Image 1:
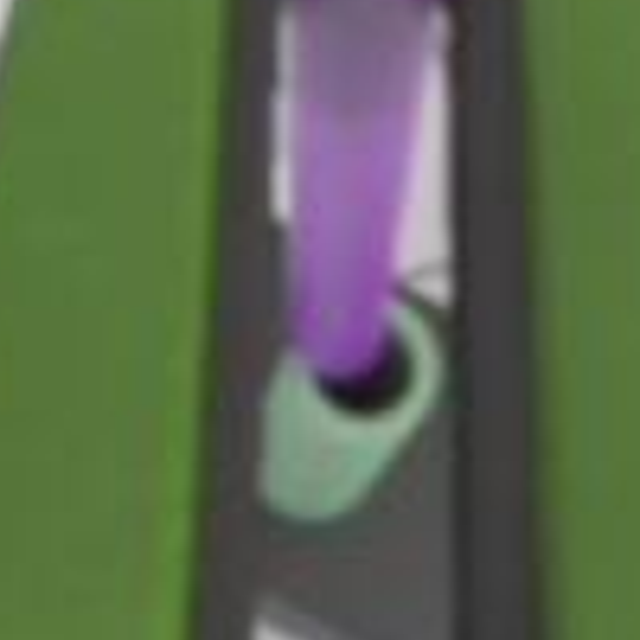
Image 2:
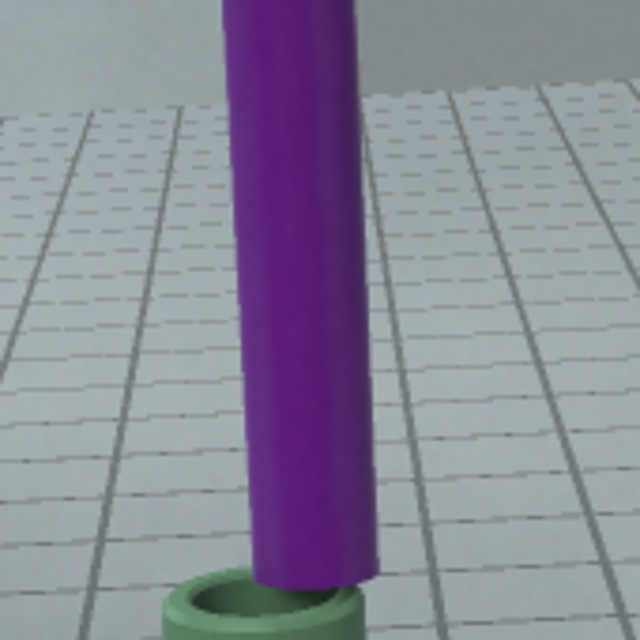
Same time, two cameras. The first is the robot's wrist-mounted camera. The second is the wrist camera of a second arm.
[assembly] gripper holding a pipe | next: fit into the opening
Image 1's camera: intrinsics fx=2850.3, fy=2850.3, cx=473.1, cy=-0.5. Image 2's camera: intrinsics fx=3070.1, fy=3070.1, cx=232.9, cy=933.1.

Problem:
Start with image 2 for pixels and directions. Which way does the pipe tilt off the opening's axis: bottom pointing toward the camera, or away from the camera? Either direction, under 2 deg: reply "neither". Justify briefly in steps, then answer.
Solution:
Bottom at (316, 575)
20 mm back along its center line: (296, 158)
If it were straight, that would be at (295, 163)
The difference has a component of 6.5 px away from the camera
At about 3.69 px/mm, that's 6.5 / 3.69 = 1.8 mm
Its back end leans asin(1.8 / 20) = 5° that way, so its bottom points toward the camera
So: toward
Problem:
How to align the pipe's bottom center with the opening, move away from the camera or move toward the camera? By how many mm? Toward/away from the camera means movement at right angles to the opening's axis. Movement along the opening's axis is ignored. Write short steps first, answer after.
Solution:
Image 2: bottom at (316, 575), opening at (262, 592)
Image 1: bottom at (336, 329), opening at (363, 365)
Let g be the gap along the axis, d the offset away from image 2's camera, and s the offset to the right in image 2
s ≈ 2.7 mm
In image 2 it looks 0.7 mm out along the axis: 0.95 g + 0.3 d = 0.7
In image 1 it looks 1.1 mm out along the axis: 0.21 g - 0.71 d + 0.67 s = 1.1
Solving: g = 0.4 mm, d = 1.1 mm
So: toward, 1.1 mm
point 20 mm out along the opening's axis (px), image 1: (400, 302)
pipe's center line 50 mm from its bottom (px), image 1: (350, 151)
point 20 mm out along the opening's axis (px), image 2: (238, 179)
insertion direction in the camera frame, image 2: [0.06, 0.91, 0.40]
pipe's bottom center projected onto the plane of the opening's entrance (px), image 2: (316, 582)
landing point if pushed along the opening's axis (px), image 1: (335, 330)
